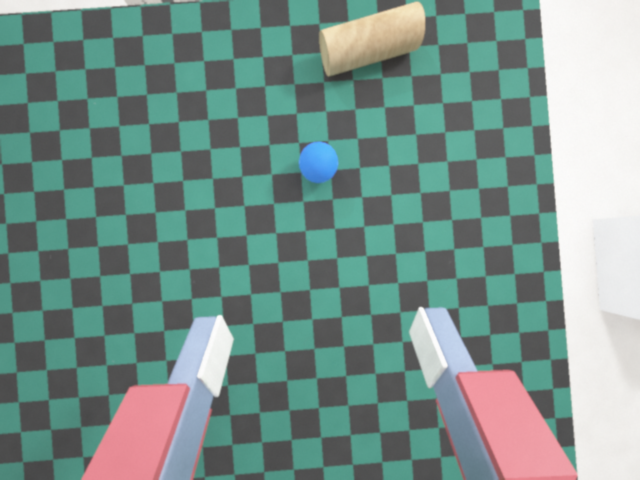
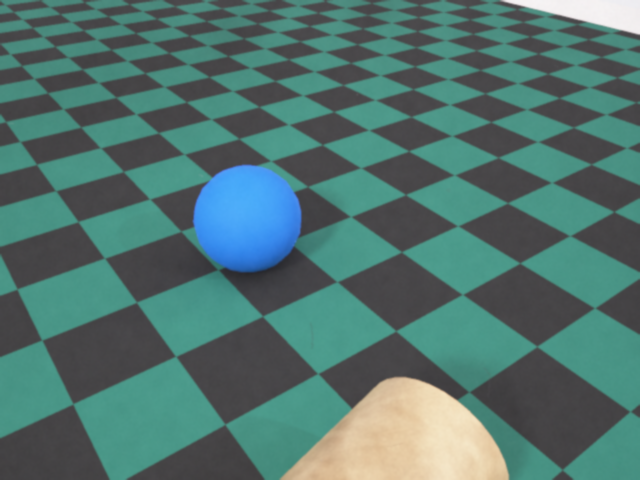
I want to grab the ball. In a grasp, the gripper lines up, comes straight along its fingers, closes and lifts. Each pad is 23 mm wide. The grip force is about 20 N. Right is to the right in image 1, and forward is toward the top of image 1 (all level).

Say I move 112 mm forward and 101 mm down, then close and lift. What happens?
It's held firmly, and lifts cleanly.

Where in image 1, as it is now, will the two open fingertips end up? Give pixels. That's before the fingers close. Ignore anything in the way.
(268, 170) and (370, 167)

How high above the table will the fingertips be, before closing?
18 mm

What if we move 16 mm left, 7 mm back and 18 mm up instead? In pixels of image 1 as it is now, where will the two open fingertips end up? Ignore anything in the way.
(177, 357) and (394, 348)

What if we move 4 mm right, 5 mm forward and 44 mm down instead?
(257, 298) and (394, 292)

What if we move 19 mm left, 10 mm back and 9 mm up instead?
(182, 355) and (382, 347)

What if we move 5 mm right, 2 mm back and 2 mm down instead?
(238, 330) and (420, 323)
